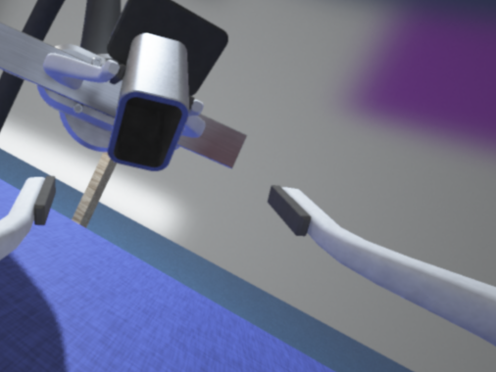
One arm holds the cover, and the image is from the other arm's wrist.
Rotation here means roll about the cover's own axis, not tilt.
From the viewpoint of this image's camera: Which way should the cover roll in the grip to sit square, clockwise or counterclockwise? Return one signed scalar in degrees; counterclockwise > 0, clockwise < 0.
-12
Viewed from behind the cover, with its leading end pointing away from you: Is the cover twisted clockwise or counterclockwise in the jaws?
clockwise
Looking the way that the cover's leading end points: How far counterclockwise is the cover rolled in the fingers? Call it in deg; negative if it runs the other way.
-12
